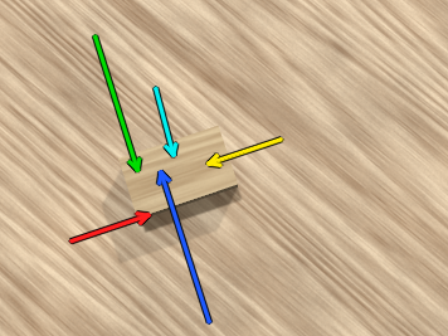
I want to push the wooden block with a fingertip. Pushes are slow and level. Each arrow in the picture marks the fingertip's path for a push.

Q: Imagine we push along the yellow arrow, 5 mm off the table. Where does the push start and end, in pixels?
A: From (281, 139) to (209, 163)

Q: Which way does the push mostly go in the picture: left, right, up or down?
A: left

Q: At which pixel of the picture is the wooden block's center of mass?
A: (179, 173)

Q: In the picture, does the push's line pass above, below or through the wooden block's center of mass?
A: Through it

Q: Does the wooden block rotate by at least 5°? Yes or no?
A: No
